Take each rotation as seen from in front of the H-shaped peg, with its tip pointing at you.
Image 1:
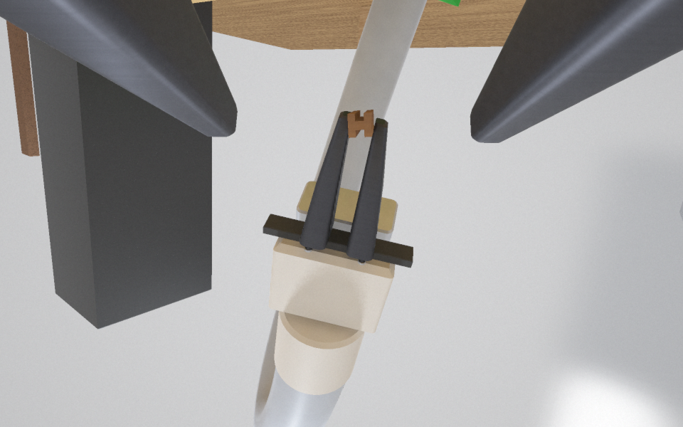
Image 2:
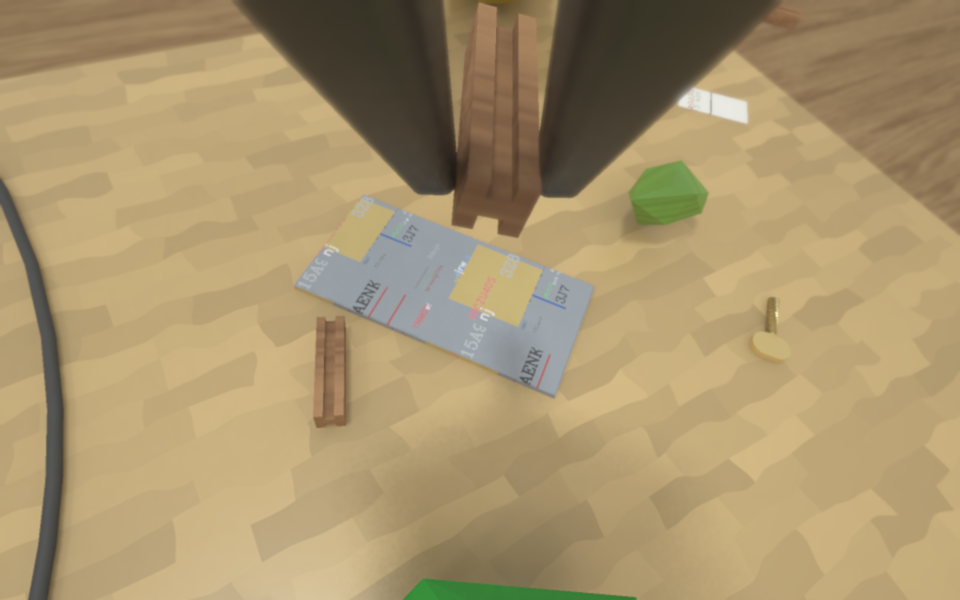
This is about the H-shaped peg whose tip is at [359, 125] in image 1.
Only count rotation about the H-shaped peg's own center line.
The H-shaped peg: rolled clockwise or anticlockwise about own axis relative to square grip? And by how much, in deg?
Anticlockwise, 15.0°
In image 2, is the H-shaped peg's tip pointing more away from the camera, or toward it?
Away
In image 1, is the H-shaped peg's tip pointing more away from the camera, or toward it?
Toward
